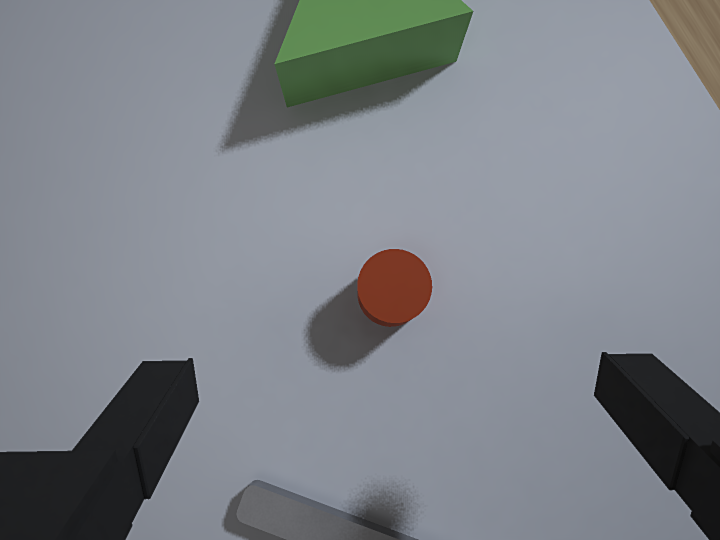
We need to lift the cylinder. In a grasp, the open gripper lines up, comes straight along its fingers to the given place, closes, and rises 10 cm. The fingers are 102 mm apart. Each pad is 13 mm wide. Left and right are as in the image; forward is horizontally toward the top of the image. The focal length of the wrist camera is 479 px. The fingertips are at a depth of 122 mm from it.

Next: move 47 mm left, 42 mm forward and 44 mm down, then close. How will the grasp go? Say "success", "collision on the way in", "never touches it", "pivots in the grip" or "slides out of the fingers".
collision on the way in

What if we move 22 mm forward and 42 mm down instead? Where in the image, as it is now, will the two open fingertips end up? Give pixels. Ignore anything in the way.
(240, 309) and (532, 305)

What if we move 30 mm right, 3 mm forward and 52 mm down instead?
(327, 363) and (608, 359)

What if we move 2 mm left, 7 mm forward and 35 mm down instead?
(227, 353) and (537, 348)
